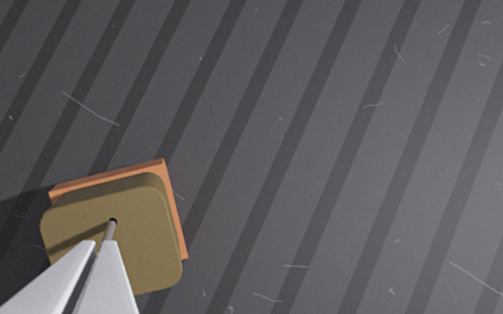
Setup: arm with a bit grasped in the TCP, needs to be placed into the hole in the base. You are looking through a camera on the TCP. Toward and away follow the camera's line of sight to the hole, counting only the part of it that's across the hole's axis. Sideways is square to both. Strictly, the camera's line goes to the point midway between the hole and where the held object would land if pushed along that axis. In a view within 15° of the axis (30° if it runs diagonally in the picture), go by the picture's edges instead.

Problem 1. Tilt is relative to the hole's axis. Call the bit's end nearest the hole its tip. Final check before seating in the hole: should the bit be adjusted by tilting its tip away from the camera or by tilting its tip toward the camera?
It should be adjusted by tilting its tip 5° away from the camera.

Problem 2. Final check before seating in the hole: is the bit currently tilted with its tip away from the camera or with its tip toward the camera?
It is tilted with its tip 5° toward the camera.
